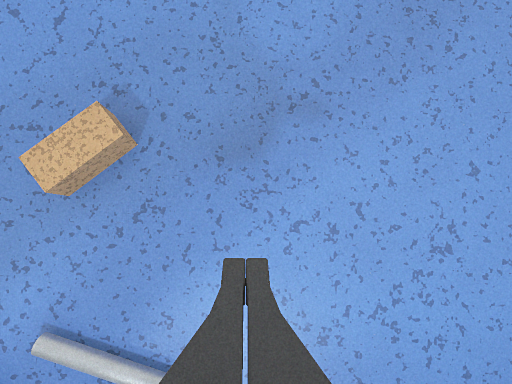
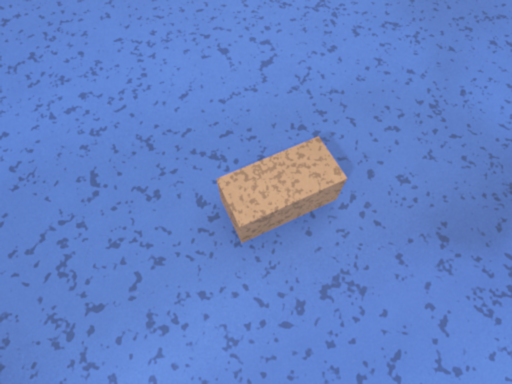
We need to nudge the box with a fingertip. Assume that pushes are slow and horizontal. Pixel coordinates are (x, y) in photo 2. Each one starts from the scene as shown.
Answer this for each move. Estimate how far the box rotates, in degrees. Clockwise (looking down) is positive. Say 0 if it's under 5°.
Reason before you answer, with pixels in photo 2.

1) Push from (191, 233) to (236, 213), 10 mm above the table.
Center of mass: (280, 189)
The line of the push goes through the center of mass.
That leaves almost no lever to turn it.
Answer: 0

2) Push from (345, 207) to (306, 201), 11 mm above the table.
Center of mass: (280, 189)
Looking along the push, its line passes 3 mm left of the center of mass.
The fingertip meets that side 54° from head-on, so it slides along it, and the force ends up right of the center of mass.
That turns it counterclockwise.
Answer: -14
